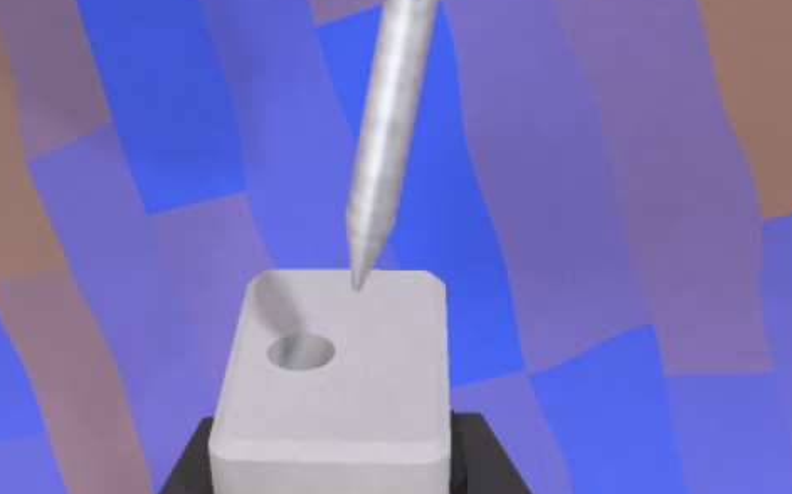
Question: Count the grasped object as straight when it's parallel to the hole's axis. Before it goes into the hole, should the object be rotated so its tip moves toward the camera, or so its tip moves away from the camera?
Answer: It should be rotated so its tip moves away from the camera.
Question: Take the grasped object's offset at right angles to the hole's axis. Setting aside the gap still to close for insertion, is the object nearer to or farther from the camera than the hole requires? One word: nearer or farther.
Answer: nearer
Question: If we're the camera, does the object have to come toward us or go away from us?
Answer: away from us
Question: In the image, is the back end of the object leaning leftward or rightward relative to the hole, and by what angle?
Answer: Rightward, 12°
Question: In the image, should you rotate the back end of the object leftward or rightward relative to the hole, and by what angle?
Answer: Leftward, 12°
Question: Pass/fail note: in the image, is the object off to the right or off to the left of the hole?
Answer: Off to the right
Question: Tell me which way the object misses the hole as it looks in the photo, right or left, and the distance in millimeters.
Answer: Right, 5.5 millimeters
